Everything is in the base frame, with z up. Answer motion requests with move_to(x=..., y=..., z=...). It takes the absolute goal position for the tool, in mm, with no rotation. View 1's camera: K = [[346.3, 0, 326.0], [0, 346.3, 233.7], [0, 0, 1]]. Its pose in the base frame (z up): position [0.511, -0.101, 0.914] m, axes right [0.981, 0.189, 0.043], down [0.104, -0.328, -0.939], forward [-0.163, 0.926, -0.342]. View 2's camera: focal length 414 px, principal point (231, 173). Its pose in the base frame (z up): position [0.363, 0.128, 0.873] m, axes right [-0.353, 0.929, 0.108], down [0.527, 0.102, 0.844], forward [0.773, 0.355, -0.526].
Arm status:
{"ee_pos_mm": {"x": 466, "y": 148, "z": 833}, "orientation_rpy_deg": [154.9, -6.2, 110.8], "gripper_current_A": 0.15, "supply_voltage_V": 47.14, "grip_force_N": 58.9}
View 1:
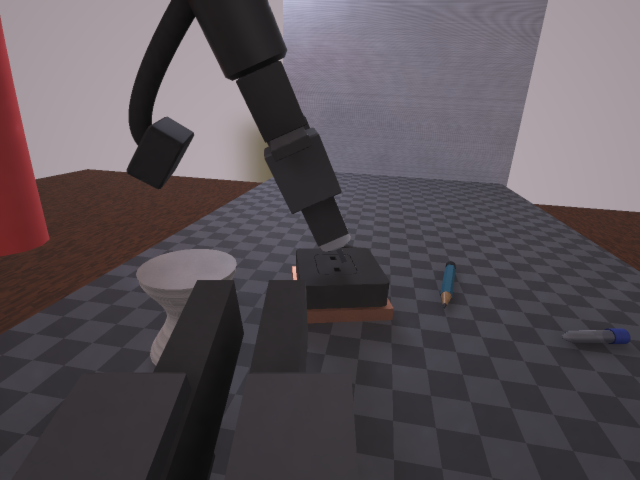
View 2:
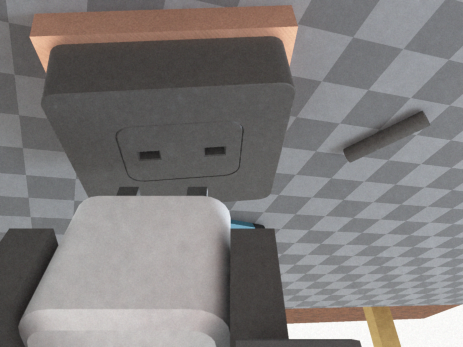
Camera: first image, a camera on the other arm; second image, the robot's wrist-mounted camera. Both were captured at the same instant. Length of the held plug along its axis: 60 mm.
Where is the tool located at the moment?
{"x": 466, "y": 148, "z": 833}

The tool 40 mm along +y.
move_to(x=466, y=188, z=833)

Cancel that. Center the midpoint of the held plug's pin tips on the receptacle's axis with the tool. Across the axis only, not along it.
move_to(x=461, y=153, z=833)
